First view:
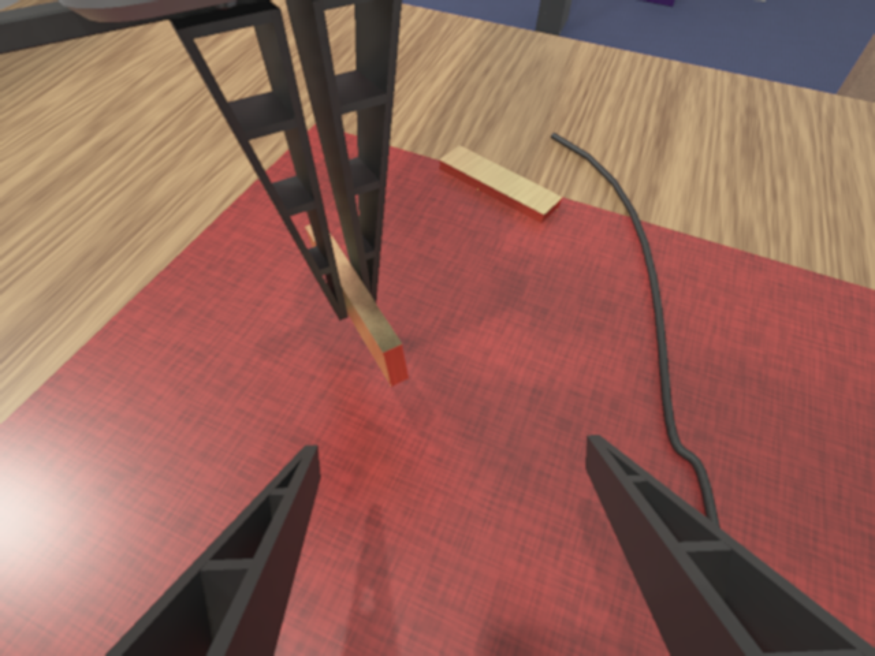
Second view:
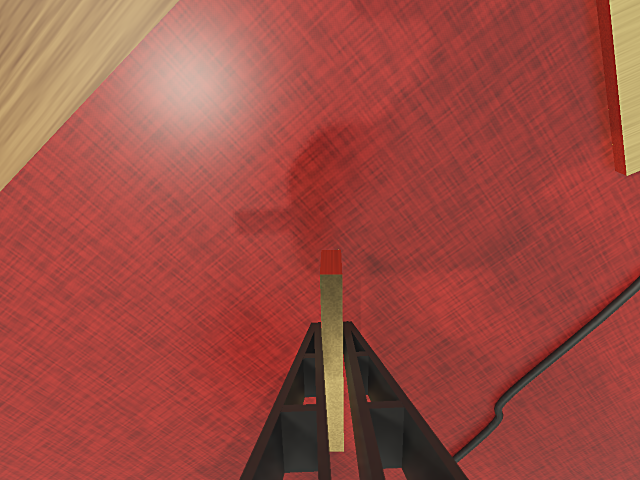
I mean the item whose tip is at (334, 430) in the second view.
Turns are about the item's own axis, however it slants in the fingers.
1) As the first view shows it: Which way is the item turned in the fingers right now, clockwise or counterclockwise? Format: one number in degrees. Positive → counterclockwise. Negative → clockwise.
3
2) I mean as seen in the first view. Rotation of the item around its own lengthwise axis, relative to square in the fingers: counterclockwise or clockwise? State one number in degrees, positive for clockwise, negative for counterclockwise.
-3
